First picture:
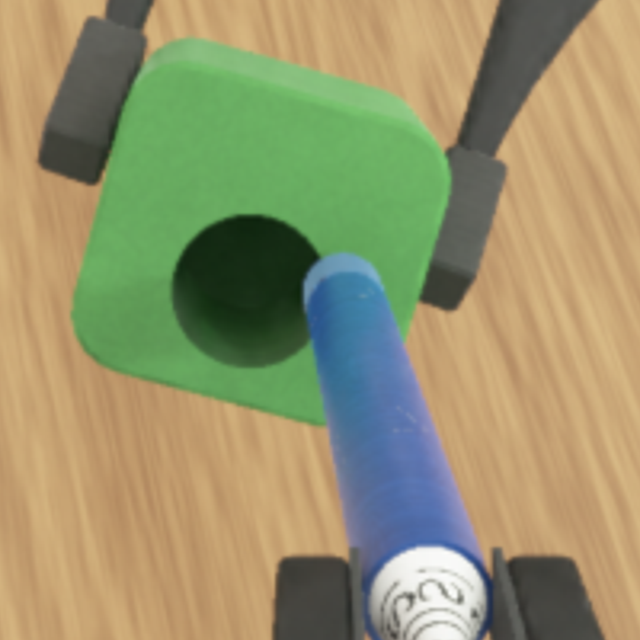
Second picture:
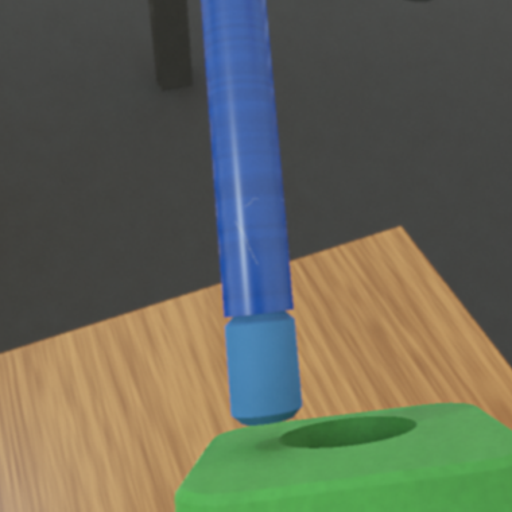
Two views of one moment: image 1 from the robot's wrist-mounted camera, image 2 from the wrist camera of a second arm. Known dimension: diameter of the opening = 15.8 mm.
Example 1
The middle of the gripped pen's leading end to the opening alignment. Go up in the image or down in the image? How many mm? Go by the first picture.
Down, 1 mm

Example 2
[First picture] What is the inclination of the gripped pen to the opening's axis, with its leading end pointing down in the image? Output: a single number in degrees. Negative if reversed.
0

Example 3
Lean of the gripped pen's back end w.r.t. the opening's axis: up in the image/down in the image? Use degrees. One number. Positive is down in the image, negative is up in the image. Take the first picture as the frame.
0

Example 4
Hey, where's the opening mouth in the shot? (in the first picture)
[249, 291]

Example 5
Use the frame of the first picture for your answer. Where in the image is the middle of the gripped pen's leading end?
[342, 290]

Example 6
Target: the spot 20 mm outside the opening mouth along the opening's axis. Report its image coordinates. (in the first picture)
[251, 329]

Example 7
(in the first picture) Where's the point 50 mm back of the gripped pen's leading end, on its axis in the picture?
[373, 403]

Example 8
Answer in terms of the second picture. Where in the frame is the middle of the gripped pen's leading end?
[267, 419]

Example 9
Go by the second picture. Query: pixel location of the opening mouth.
[347, 430]

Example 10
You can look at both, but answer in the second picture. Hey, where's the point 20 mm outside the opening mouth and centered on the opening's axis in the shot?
[330, 254]

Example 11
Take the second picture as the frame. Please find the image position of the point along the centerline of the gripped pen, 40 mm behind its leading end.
[239, 70]

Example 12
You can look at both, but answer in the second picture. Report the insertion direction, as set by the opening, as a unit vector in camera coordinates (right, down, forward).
[0.10, 0.98, -0.18]

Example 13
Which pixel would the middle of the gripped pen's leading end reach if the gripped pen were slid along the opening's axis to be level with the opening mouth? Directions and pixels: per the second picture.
[269, 446]

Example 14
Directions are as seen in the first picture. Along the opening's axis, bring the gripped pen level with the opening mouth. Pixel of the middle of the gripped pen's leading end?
[340, 285]

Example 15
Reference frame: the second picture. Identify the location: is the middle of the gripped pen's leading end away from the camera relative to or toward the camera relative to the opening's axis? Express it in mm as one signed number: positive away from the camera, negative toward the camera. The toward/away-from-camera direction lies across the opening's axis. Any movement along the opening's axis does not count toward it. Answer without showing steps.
-3

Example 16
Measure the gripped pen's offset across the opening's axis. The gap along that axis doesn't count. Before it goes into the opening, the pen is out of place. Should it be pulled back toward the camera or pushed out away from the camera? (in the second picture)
Pushed out
